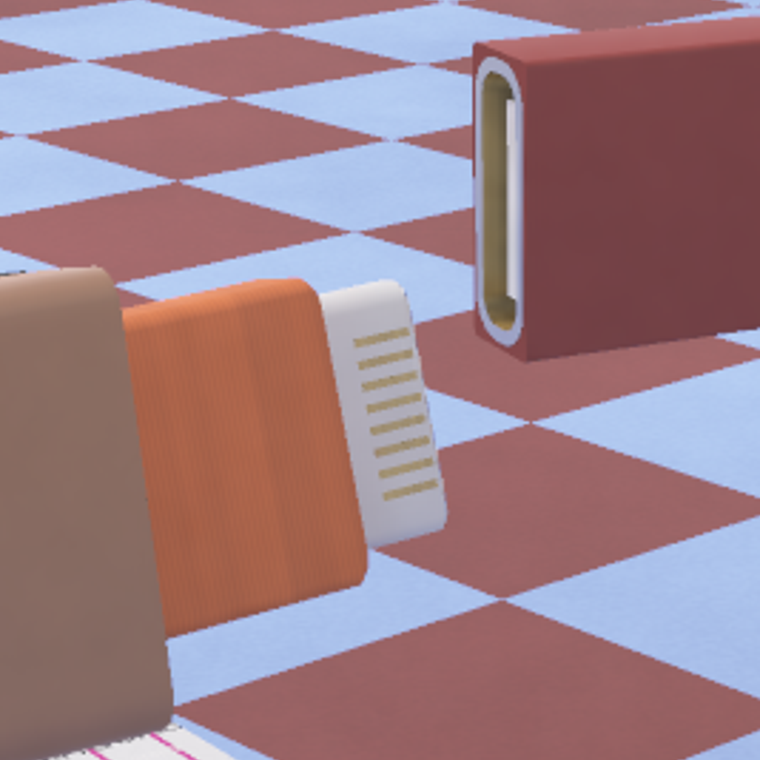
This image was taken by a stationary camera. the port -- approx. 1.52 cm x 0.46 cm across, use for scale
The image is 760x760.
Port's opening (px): (499, 202)
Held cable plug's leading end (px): (413, 404)
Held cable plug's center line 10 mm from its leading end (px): (257, 443)
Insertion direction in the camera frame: [0.87, -0.11, 0.48]
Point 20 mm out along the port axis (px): (171, 240)
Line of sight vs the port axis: 65.3 degrees
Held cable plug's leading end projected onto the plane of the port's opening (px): (516, 389)

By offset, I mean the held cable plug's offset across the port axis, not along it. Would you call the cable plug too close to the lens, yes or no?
No

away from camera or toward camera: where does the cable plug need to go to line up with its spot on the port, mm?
toward camera, 1 mm

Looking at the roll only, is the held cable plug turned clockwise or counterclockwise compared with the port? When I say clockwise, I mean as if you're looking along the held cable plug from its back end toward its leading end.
Counterclockwise

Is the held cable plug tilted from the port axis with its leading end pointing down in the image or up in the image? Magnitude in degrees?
5.0 degrees up

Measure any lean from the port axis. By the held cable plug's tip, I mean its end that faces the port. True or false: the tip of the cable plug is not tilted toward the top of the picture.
False

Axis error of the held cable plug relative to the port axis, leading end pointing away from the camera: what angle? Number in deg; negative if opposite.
4.3

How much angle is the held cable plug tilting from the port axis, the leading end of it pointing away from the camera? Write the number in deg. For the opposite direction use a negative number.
4.3
